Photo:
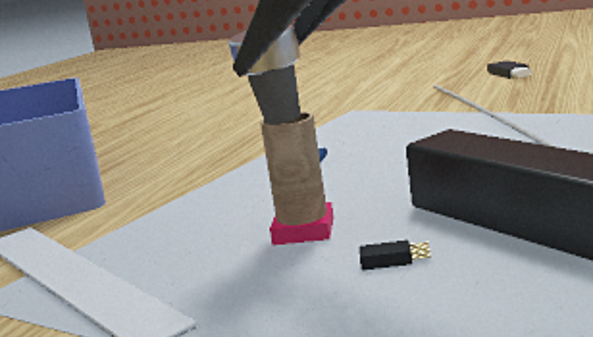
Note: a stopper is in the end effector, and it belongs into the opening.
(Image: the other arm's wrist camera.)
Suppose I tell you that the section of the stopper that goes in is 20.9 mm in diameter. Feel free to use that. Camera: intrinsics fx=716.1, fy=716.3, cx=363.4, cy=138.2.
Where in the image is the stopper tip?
(282, 117)
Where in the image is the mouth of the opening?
(286, 118)
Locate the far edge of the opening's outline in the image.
(285, 113)
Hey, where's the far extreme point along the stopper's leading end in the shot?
(281, 111)
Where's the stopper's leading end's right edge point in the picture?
(300, 112)
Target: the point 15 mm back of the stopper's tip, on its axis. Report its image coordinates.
(274, 86)
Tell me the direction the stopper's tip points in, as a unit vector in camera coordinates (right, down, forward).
[0.20, 0.91, 0.36]
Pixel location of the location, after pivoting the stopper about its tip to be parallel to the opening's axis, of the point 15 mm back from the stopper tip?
(277, 84)
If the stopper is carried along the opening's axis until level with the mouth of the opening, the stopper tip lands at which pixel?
(283, 119)
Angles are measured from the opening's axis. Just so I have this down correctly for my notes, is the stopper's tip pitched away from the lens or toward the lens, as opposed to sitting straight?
Away
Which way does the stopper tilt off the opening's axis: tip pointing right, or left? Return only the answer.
Right
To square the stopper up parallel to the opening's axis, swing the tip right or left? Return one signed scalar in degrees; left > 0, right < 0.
5
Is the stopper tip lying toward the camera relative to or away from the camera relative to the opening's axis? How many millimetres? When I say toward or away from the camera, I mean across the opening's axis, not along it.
Can't tell exactly from this view: somewhere between 6 mm toward and 10 mm away. A closer look or another angle would help.
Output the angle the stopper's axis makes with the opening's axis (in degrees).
7
